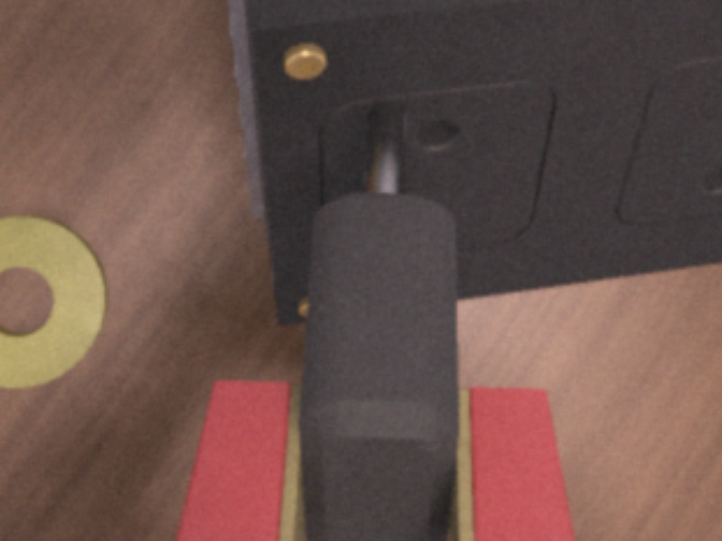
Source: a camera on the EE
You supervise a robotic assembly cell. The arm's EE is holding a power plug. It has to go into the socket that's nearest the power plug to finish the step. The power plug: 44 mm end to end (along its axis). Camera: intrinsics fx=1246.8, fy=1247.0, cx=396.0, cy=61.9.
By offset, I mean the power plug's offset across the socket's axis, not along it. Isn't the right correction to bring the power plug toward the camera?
No
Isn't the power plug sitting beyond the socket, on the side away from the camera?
No
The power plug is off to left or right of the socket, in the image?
Left
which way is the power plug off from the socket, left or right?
left
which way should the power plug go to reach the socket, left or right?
right
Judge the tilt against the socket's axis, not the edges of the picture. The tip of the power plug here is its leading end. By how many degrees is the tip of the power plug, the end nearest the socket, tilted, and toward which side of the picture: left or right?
10.0° to the right
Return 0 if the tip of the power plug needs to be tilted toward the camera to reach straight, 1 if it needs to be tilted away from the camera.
0
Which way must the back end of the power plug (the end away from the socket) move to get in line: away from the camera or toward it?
Away from the camera
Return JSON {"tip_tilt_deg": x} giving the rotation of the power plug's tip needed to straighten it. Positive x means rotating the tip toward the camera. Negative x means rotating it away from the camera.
{"tip_tilt_deg": 6.3}
